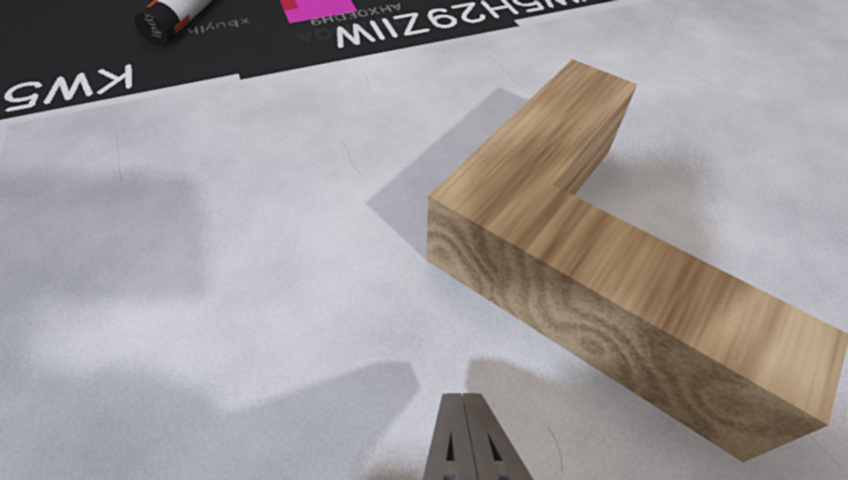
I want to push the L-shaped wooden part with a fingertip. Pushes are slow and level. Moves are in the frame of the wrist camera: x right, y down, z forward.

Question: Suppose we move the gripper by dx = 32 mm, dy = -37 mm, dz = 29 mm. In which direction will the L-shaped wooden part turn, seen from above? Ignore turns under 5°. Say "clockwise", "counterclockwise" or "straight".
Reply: straight

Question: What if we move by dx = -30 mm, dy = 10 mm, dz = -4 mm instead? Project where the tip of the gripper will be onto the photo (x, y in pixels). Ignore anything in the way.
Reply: (322, 457)
